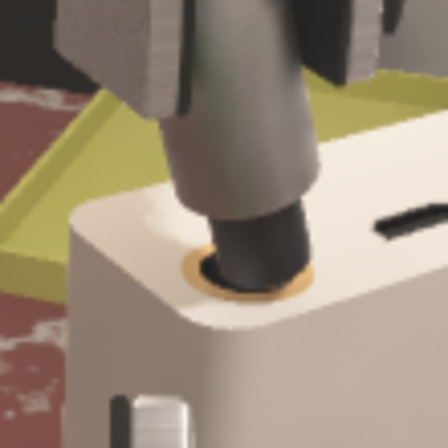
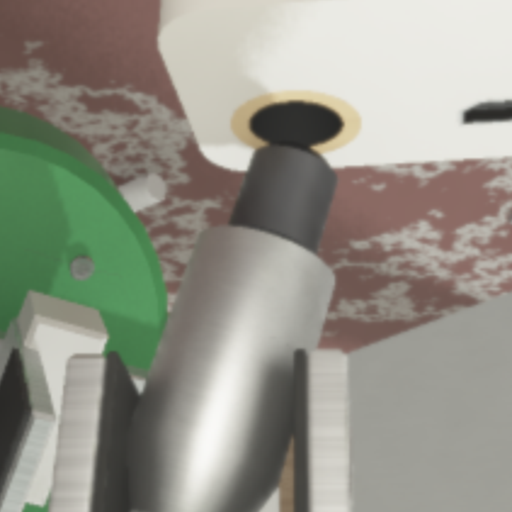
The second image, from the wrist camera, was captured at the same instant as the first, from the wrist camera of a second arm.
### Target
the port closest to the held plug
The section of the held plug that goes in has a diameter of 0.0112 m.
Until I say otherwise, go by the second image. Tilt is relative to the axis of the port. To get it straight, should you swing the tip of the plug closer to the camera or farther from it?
farther

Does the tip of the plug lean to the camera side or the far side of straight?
It leans to the camera side, by 2°.

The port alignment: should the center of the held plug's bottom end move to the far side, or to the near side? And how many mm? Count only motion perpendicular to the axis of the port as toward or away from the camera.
4.3 mm to the near side

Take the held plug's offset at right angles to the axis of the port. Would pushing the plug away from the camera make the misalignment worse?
Yes
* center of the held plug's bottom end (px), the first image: [267, 269]
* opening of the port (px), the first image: [247, 270]
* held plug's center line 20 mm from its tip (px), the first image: [238, 132]
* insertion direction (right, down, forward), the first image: [-0.04, 0.97, 0.24]
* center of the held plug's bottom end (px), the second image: [298, 157]
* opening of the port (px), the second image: [296, 124]
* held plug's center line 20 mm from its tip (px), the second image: [250, 309]
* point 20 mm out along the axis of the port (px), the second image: [296, 281]
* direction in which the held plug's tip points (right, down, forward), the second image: [0.29, -0.78, 0.56]
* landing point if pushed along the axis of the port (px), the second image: [298, 141]
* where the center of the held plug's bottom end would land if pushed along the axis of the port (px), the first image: [266, 285]
